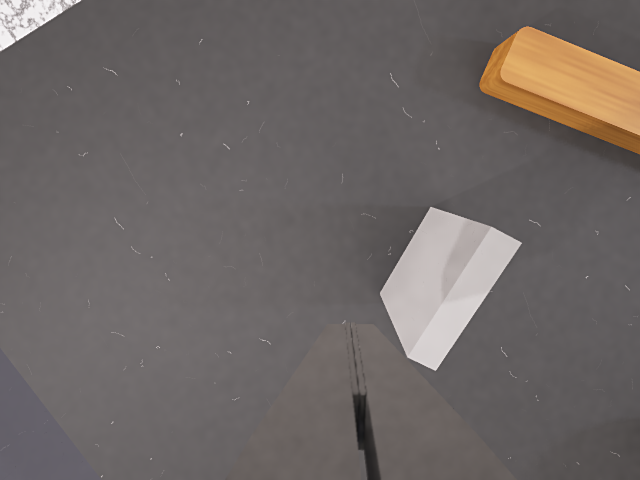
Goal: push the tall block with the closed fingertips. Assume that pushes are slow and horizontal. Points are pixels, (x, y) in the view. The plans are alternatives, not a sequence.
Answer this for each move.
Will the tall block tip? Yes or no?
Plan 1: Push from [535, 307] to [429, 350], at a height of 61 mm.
Yes
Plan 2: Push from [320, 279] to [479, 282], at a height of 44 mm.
Yes
